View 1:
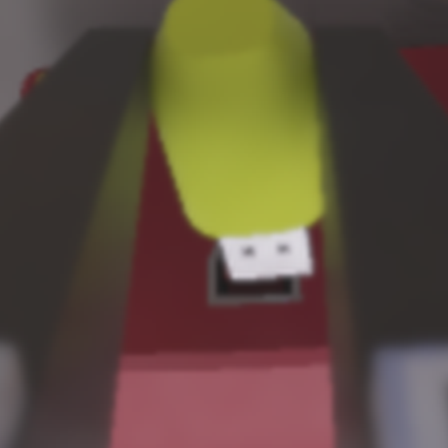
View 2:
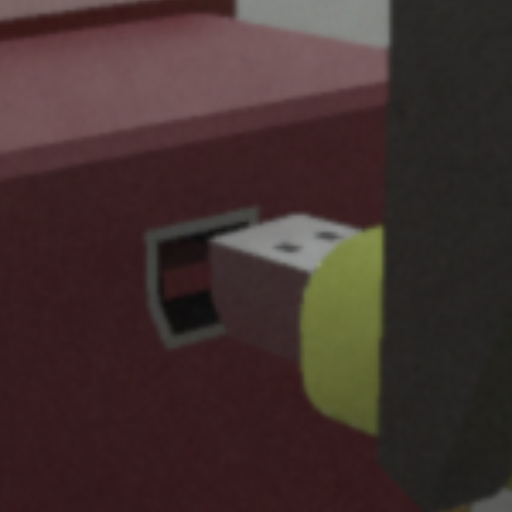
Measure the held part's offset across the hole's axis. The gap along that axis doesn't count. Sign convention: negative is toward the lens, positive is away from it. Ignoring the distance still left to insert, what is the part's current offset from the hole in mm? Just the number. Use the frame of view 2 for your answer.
-3.7
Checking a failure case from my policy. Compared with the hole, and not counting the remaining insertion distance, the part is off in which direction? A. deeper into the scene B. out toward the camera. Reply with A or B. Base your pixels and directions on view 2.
B
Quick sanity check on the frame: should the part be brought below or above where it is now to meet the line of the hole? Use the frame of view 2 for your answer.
Below
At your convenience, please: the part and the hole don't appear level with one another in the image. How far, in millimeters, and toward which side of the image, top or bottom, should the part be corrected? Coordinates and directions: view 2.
Toward the bottom, 1.7 mm
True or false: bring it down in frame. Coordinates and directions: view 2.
True
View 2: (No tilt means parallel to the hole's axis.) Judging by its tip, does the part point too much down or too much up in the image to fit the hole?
down
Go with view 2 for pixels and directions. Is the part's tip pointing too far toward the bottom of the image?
Yes
